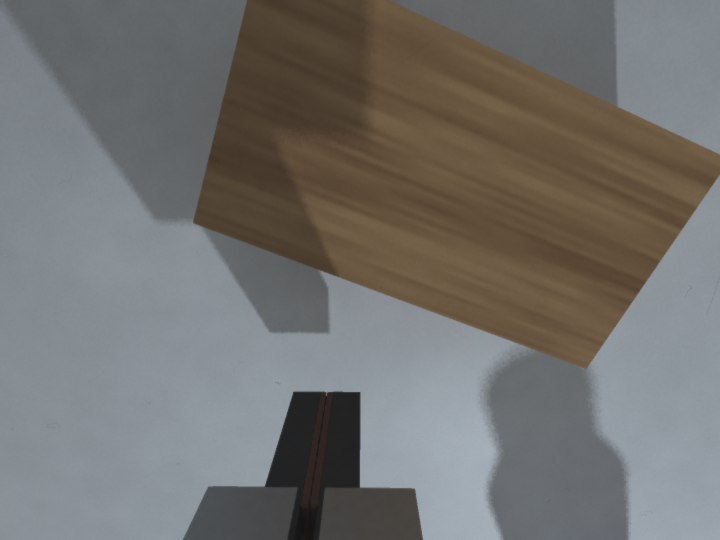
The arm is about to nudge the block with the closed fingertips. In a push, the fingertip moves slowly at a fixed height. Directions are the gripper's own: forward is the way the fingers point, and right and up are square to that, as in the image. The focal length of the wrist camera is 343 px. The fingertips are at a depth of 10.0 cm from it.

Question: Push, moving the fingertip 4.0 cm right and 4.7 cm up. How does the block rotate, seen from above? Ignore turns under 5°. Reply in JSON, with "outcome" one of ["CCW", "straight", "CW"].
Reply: {"outcome": "CCW"}

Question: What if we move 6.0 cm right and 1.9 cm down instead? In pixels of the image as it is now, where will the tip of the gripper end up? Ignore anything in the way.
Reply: (526, 464)

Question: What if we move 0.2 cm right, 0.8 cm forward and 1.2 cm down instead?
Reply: (336, 424)

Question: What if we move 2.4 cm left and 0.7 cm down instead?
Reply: (247, 431)

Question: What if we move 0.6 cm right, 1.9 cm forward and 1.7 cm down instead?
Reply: (350, 416)

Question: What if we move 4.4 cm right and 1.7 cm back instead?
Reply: (502, 462)
